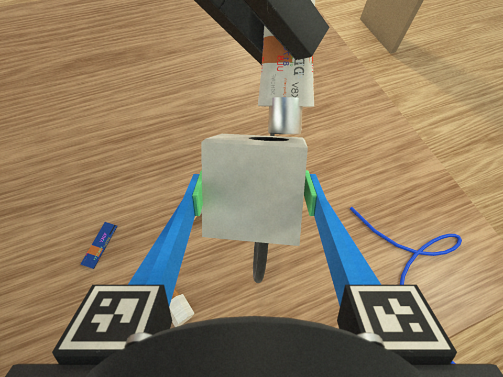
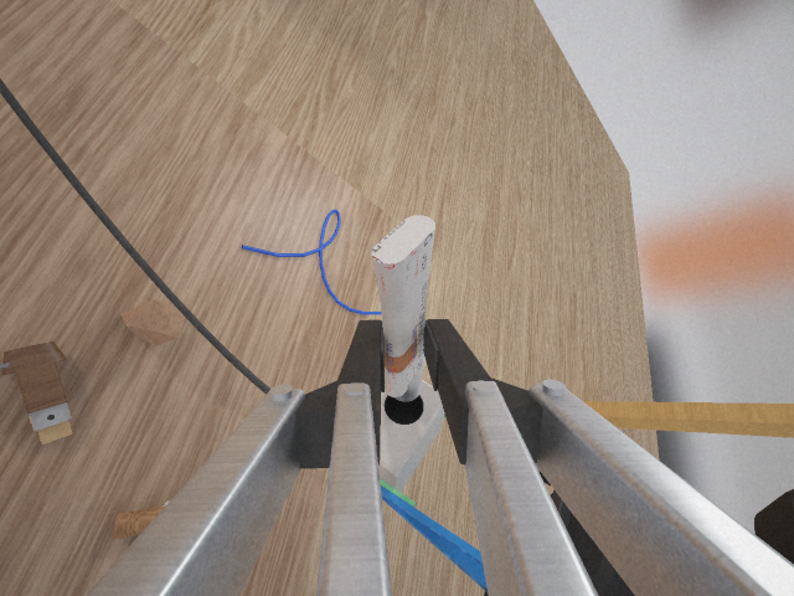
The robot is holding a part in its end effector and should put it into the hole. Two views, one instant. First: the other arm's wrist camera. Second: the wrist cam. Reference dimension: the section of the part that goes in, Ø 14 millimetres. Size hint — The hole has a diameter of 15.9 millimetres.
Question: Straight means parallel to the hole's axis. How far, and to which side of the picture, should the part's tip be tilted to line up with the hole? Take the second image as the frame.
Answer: 3° to the left

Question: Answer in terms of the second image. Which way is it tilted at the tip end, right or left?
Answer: right

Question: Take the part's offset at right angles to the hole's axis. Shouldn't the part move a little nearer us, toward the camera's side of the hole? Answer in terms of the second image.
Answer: Yes
